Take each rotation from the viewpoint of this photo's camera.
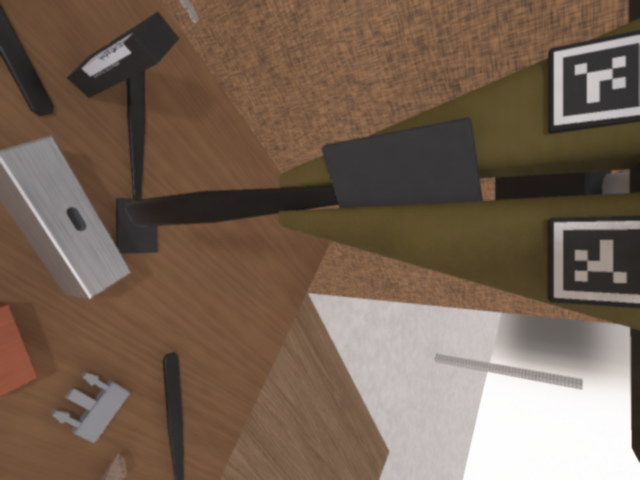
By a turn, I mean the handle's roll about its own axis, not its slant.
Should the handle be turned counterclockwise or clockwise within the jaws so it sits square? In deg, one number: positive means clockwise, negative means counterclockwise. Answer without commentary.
31
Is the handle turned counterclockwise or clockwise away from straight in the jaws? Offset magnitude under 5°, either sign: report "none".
Counterclockwise
